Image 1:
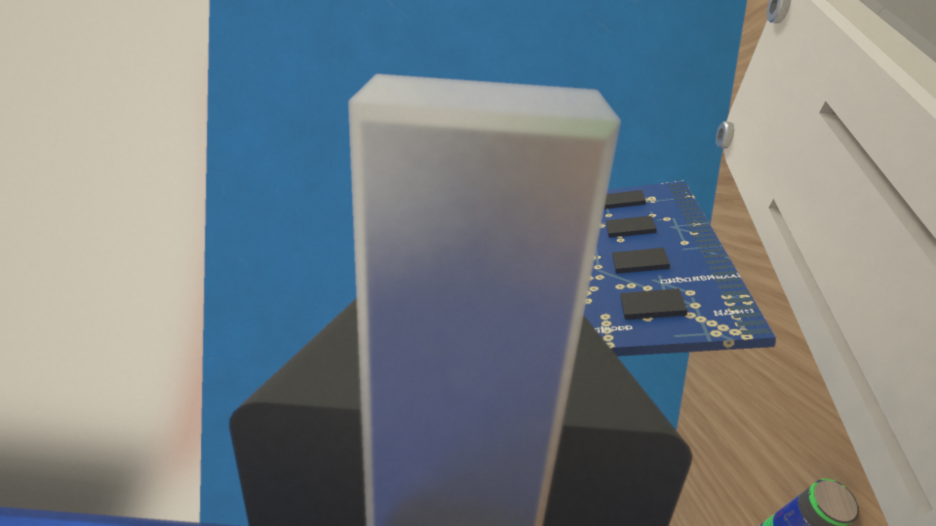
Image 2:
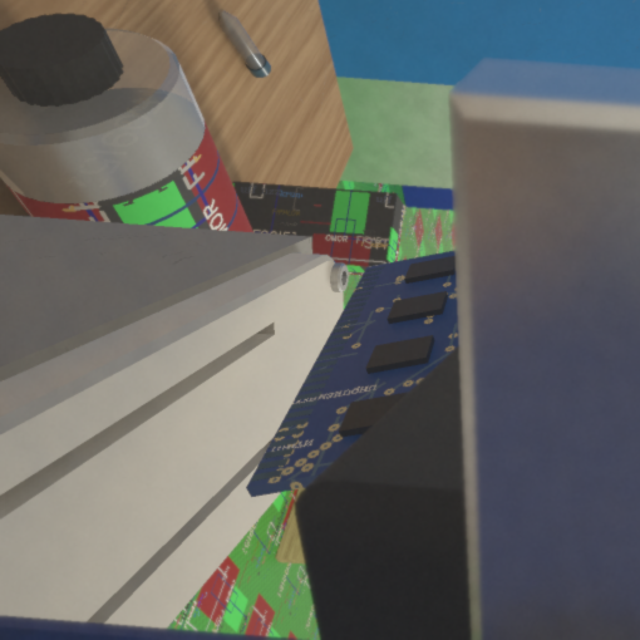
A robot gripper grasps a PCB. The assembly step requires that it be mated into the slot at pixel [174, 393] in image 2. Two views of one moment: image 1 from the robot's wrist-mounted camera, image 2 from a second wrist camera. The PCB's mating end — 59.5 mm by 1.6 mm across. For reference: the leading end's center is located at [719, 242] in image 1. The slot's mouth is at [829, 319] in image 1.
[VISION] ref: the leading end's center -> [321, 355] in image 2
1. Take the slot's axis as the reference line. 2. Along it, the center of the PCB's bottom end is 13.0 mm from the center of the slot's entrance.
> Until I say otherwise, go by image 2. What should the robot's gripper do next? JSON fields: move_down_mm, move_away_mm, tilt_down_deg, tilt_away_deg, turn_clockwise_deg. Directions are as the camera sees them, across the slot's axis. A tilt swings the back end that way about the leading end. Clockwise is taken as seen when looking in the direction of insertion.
{"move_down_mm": 6.7, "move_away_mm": -15.5, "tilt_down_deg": 14, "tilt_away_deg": 6, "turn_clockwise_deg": 15}
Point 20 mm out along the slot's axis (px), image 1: [700, 306]
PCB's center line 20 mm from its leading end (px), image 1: [604, 253]
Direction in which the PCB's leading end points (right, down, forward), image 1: [0.97, -0.09, -0.20]
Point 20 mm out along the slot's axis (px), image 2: [327, 403]
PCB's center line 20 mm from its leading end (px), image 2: [447, 332]
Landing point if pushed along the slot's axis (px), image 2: [236, 349]
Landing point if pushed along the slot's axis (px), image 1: [792, 249]

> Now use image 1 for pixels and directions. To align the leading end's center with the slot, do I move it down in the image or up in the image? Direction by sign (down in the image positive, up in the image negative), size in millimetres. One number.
11

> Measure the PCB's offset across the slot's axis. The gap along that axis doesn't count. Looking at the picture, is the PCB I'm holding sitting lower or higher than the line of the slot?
higher

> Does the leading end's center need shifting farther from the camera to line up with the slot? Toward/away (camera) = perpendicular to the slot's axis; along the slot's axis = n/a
No
